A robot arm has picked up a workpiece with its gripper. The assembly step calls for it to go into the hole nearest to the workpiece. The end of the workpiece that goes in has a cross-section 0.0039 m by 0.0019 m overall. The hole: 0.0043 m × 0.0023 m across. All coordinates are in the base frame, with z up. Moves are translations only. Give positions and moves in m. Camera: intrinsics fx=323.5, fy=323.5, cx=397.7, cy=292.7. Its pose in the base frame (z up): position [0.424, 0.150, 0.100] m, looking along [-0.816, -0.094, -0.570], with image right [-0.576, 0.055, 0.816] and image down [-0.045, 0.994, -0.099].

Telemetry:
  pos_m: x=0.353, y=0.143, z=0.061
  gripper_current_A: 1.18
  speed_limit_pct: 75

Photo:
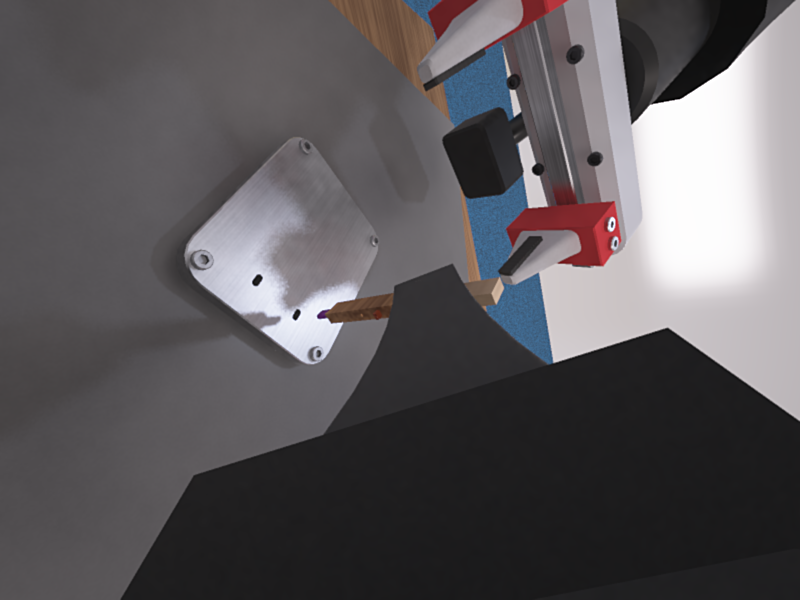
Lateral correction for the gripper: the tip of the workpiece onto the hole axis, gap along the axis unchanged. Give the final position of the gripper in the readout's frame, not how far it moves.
x=0.354, y=0.142, z=0.061
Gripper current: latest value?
1.18 A
